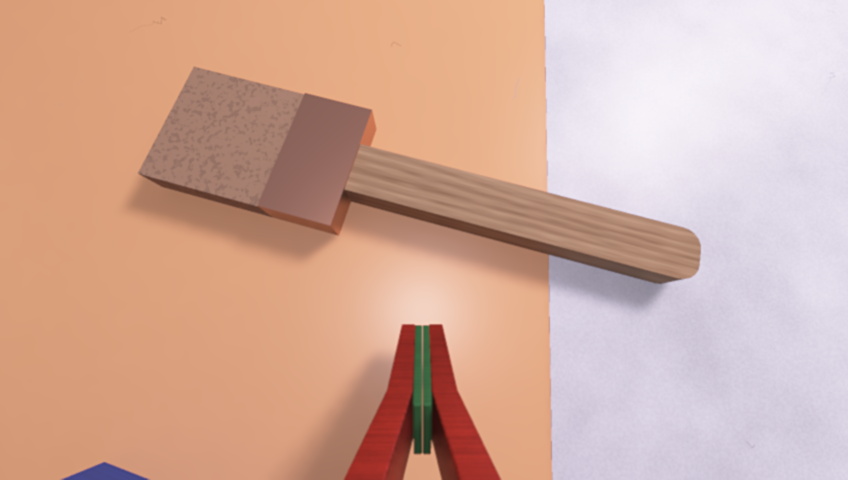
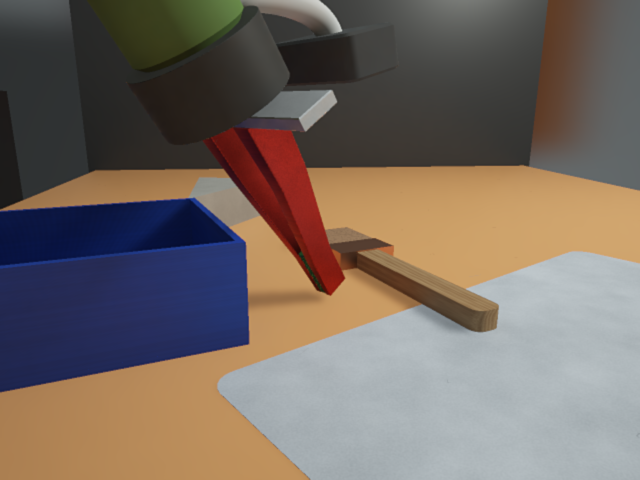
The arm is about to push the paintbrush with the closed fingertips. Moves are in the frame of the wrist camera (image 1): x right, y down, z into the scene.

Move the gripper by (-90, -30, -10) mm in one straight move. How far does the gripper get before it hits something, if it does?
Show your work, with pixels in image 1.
Path of the gripper's tip: (422, 345) to (113, 251)
Height above the table: 8 mm to 24 mm
Nothing is in the way.
Answer: All the way
